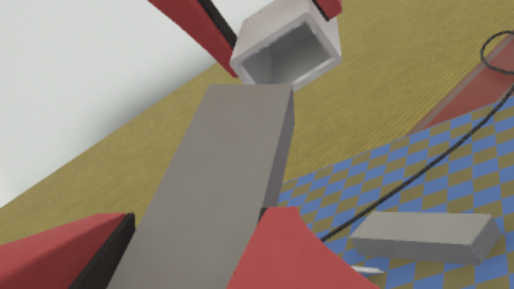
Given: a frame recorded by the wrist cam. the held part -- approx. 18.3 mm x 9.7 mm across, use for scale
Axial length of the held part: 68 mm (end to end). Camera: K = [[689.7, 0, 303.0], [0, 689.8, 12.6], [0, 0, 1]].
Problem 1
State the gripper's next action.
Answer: Swing the held part's tail end 4° to the right and 5° toward the viewer, pivoting on its leading end. Twist it 31° anticlockwise, as seen from its tail end. Shift the held part 6.3 mm to the right and 1.0 mm toward the viewer. Then push it straight in.

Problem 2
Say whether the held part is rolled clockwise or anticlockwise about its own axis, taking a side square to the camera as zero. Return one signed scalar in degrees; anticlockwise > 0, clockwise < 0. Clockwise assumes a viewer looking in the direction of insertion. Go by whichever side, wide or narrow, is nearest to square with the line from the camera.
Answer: 22

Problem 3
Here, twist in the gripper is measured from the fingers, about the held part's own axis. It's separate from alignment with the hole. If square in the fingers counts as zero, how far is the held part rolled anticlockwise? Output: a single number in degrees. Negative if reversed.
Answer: 0

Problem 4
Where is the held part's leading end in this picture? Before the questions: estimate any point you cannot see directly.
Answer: [252, 102]

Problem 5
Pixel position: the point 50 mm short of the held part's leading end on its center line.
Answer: [199, 255]

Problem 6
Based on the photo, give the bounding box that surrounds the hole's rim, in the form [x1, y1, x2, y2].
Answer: [240, 22, 331, 99]

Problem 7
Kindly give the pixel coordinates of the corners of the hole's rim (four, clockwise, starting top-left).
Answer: [240, 64], [305, 22], [331, 58], [266, 99]

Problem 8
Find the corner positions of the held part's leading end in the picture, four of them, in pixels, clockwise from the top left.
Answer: [212, 85], [290, 84], [292, 120], [216, 120]

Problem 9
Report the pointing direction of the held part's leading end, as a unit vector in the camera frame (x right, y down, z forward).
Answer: [0.09, -0.34, 0.93]

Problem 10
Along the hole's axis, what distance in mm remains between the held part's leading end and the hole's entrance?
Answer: 26.2 mm

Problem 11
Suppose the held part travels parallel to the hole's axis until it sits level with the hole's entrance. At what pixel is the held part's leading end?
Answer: [261, 61]

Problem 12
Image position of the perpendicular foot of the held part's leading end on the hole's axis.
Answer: [281, 102]

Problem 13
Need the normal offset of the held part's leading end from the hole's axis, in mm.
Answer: 6.3 mm
